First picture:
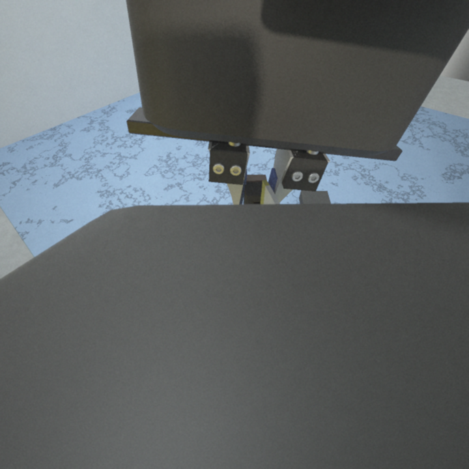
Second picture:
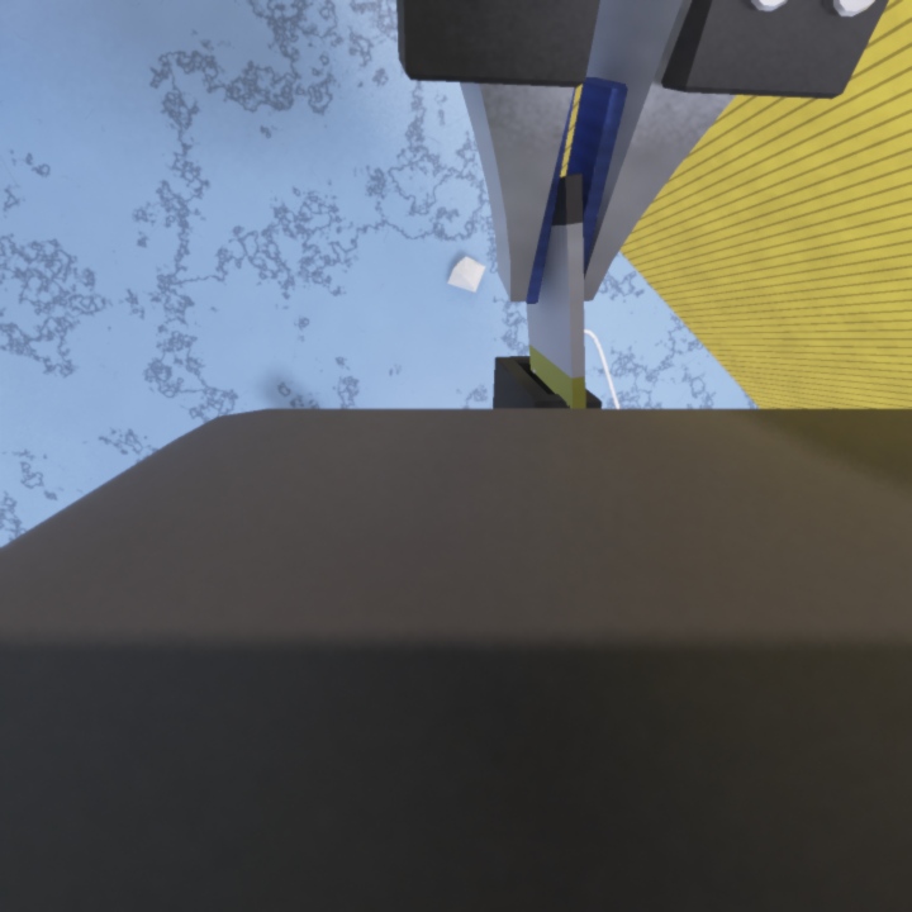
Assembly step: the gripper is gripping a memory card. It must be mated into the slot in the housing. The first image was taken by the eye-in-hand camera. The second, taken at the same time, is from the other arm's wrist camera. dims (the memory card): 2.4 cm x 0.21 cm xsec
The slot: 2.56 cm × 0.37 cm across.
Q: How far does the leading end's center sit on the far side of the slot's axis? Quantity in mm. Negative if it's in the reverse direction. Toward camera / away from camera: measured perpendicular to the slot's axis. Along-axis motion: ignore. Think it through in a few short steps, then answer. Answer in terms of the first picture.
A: The first picture: leading end at x=262, y=200, slot at x=256, y=221
The second picture: leading end at x=554, y=387, slot at x=540, y=374
Let g be the gap along the axis, d the offset away from the first picture's camera, and s the offset to the right in the first picture
s ≈ 4.9 mm
In the first picture it looks -10.0 mm out along the axis: 0.63 g + 0.77 d - 0.02 s = -10.0
In the second picture it looks -2.1 mm out along the axis: 0.96 g + 0.23 d - 0.13 s = -2.1
Solving: g = 1.9 mm, d = -14.4 mm
Final answer: -14.4

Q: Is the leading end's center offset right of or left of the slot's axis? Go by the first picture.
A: right

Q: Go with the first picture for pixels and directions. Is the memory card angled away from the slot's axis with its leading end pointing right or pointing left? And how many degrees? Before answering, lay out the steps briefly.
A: Leading end at x=262, y=200
10 mm back along its center line: x=267, y=212
If it were straight, that would be at x=264, y=212
The difference has a component of 3.2 px right
At about 2.1 px/mm, that's 3.2 / 2.1 = 1.5 mm
Its back end leans asin(1.5 / 10) = 9° that way, so its leading end points left
Final answer: left, 9 degrees
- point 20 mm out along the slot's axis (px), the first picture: x=259, y=246
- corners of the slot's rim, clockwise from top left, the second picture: x=517, y=360, x=532, y=359, x=570, y=392, x=550, y=393
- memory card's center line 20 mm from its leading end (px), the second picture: x=548, y=269
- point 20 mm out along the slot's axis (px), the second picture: x=549, y=273
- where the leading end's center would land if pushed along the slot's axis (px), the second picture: x=553, y=397
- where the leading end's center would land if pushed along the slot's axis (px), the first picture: x=262, y=198

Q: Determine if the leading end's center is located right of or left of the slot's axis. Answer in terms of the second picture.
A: right

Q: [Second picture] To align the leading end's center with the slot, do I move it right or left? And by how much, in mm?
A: left, 2.9 mm

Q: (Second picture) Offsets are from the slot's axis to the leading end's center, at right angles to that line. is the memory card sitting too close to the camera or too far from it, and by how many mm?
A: too close to the camera, 15.0 mm

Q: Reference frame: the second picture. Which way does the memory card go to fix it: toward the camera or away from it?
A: Away from the camera, 15.0 mm.
